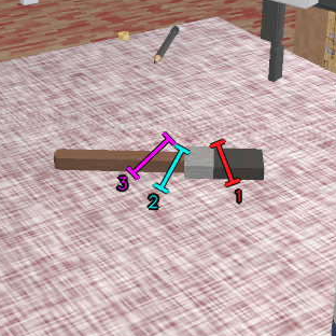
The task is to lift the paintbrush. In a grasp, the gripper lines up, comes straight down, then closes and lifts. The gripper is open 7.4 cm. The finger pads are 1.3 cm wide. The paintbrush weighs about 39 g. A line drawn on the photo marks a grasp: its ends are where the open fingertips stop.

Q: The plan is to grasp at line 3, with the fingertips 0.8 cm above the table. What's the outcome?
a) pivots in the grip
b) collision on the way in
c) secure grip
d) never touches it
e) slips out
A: c
